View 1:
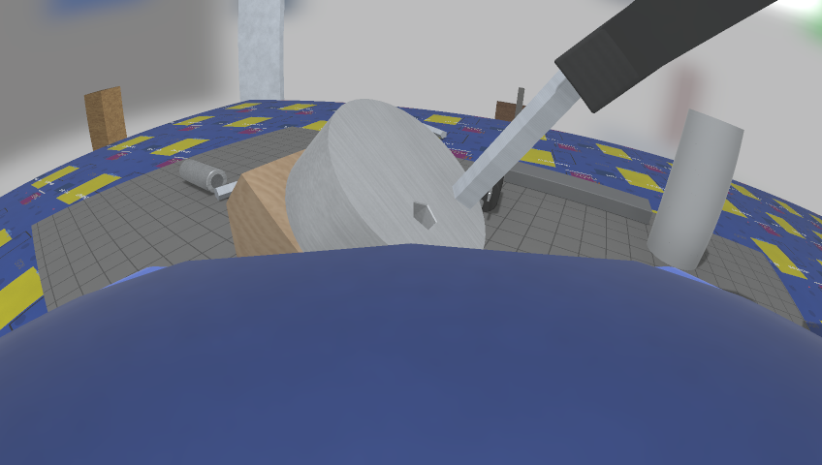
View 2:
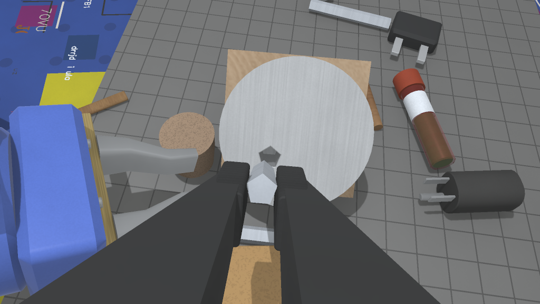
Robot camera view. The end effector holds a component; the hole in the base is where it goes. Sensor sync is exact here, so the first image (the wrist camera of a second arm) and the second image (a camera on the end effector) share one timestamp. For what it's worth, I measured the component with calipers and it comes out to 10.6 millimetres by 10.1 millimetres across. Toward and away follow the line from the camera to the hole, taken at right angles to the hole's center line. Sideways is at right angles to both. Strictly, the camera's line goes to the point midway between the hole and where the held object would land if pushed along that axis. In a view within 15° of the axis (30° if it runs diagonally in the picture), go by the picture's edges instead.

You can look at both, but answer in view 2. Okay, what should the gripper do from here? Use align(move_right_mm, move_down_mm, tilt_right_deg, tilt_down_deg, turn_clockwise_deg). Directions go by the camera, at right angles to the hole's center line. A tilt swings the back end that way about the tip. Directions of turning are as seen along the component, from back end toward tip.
align(3.2, -2.5, -1, 10, 0)
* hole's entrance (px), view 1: (424, 215)
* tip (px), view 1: (463, 197)
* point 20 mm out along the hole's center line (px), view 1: (462, 188)
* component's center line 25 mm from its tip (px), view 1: (510, 148)
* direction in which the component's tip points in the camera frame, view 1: [-0.54, 0.59, 0.61]
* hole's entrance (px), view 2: (269, 157)
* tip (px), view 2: (263, 170)
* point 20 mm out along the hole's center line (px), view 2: (269, 166)
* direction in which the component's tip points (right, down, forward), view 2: [-0.01, -0.04, 1.00]
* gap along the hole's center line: 20 mm
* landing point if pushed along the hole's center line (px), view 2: (264, 161)
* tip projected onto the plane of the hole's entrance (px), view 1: (425, 223)
